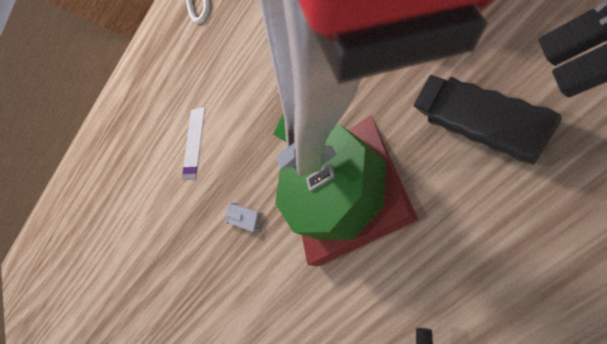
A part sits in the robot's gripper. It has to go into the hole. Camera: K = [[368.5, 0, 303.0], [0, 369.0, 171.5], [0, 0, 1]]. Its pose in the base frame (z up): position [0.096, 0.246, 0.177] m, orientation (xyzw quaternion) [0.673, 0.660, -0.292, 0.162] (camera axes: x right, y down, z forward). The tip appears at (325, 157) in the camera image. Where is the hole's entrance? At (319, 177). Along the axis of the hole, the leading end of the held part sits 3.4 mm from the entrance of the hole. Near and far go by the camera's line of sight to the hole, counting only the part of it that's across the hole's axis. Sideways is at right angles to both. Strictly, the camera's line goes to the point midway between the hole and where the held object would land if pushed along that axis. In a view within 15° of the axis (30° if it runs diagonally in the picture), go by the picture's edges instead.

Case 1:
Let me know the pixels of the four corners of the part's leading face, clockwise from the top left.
(314, 160), (332, 146), (337, 154), (318, 168)
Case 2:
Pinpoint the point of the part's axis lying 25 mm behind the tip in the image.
(293, 155)
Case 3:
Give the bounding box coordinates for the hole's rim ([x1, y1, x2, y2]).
[308, 166, 330, 187]
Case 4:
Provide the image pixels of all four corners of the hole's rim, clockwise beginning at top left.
(308, 178), (328, 166), (330, 175), (310, 187)
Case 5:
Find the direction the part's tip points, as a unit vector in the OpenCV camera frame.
[0.60, 0.01, 0.80]
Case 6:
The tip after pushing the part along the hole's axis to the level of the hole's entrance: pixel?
(329, 159)
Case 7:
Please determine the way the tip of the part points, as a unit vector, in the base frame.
[-0.15, 0.00, -0.99]
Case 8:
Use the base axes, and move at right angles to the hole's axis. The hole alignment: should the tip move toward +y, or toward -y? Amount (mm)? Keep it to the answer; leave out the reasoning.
-y, 5.1 mm
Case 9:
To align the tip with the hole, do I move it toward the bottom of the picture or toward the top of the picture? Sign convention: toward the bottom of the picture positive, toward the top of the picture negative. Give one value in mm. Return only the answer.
10.0
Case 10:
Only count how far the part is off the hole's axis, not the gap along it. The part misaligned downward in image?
No
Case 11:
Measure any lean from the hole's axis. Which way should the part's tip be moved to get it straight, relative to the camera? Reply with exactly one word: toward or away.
toward
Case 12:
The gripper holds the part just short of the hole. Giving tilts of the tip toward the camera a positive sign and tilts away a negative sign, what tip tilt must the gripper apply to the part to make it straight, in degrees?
+12°
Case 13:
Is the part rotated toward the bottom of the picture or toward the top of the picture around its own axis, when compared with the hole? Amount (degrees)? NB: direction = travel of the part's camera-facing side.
Up, 3°
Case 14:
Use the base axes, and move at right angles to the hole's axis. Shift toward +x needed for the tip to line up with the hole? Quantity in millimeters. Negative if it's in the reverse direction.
8.6
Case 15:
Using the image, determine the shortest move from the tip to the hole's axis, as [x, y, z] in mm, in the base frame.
[8.6, -5.1, 1.0]
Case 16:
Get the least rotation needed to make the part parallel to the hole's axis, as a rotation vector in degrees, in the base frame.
[4, -18, -1]
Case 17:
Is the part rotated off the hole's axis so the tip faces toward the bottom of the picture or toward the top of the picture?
Up
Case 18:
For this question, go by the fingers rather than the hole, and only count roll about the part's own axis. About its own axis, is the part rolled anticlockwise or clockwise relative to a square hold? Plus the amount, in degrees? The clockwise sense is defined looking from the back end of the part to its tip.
0°
